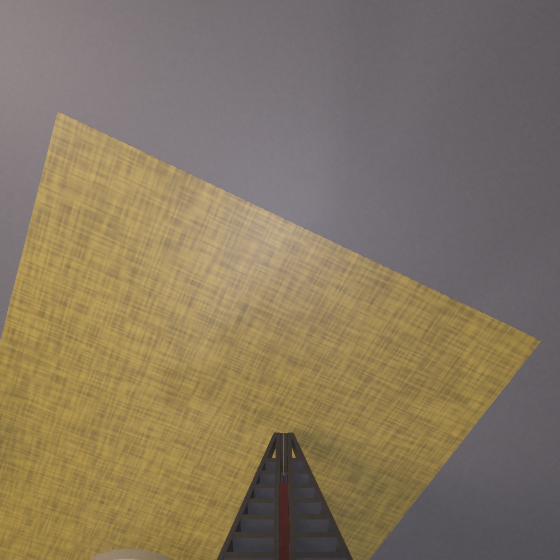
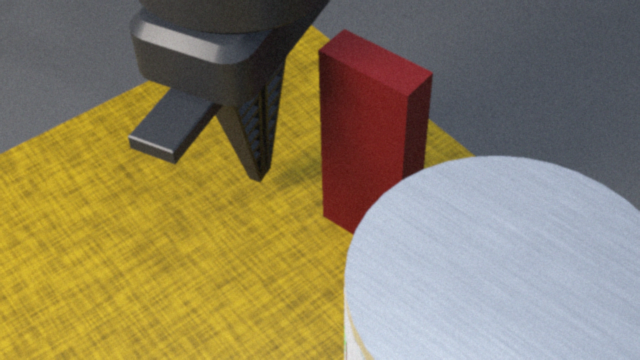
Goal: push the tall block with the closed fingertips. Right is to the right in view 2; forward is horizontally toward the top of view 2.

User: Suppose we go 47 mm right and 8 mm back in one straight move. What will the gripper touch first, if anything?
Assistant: The tall block
